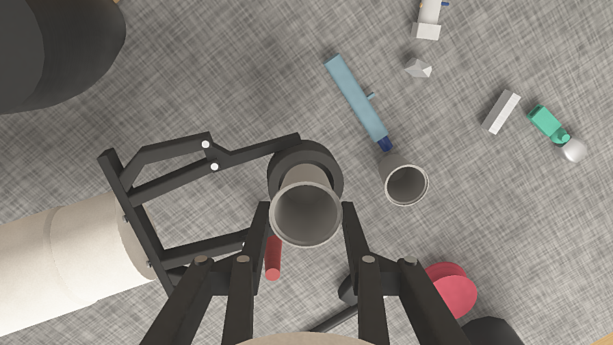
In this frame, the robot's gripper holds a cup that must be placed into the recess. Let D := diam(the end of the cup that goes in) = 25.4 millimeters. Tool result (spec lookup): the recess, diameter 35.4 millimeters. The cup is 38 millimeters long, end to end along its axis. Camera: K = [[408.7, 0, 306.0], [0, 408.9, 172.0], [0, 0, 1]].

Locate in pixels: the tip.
x=305, y=184

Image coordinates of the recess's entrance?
x=306, y=186

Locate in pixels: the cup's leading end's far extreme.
x=312, y=204

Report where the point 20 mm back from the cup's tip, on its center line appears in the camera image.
x=305, y=199

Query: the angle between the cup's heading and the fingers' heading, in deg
0

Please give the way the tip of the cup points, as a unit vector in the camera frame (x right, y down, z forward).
[0.00, -0.36, 0.93]

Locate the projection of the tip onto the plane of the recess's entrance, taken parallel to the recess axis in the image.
x=300, y=169

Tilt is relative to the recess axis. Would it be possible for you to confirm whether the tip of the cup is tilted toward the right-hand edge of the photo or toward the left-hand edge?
It is tilted toward the right-hand edge.

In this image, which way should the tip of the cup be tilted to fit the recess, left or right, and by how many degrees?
Left, 7 degrees

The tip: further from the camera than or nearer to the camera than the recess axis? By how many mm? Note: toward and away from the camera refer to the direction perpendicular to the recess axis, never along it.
12.4 mm nearer

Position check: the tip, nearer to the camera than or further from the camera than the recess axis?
Nearer

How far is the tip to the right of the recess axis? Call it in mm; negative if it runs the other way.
0.0
